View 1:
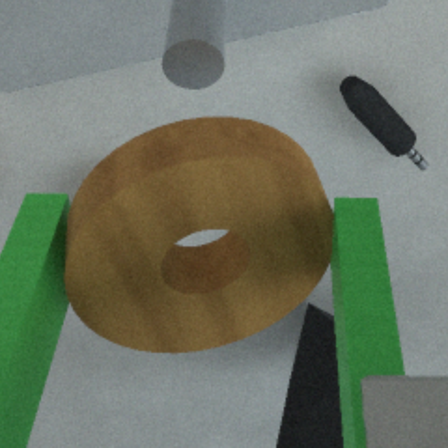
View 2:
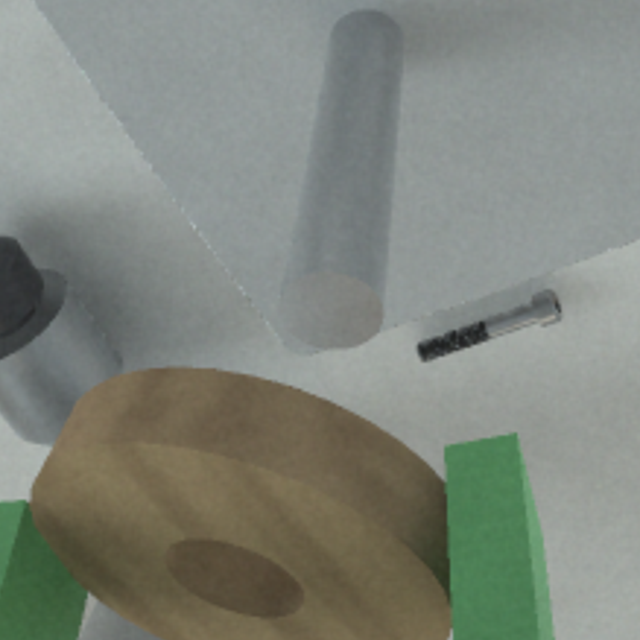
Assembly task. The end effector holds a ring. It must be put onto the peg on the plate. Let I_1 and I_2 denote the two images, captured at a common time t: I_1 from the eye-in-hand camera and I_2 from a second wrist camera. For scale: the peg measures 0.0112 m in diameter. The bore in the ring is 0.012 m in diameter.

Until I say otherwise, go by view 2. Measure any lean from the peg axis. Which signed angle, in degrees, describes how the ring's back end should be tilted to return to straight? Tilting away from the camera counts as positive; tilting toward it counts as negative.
-6°
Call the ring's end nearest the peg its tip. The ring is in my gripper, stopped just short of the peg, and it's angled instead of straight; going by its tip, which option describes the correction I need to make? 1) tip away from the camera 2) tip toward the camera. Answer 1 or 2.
1
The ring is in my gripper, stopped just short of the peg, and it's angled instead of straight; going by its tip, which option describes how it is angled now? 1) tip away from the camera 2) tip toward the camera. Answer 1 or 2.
2
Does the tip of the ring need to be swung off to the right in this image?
No.
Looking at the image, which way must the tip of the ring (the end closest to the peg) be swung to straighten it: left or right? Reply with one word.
left
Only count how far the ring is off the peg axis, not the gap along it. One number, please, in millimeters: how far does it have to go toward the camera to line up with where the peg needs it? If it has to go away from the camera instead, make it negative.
-3 mm
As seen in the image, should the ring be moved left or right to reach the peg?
Right
